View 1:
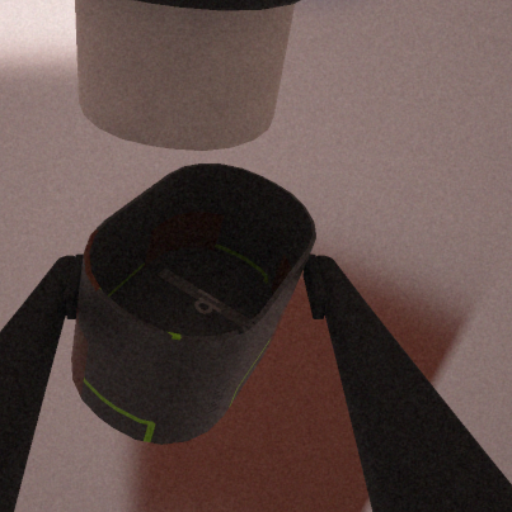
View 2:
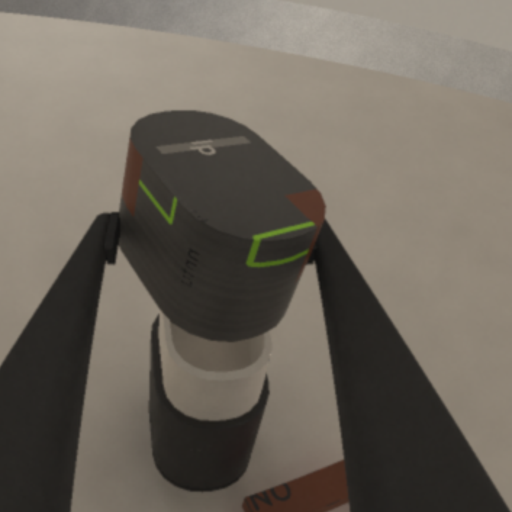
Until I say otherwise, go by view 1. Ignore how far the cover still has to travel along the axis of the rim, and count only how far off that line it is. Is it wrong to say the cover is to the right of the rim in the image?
No

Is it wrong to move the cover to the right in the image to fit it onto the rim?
Yes

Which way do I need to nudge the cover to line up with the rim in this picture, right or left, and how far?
Left, 8.1 mm

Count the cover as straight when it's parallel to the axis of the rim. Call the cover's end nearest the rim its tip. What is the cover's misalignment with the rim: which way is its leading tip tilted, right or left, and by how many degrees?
Right, 7 degrees

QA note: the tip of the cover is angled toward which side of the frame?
Right

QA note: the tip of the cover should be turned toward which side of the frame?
Left

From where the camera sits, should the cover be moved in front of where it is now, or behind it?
behind

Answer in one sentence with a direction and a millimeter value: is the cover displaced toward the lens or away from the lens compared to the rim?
It is displaced 10.0 mm toward the lens.
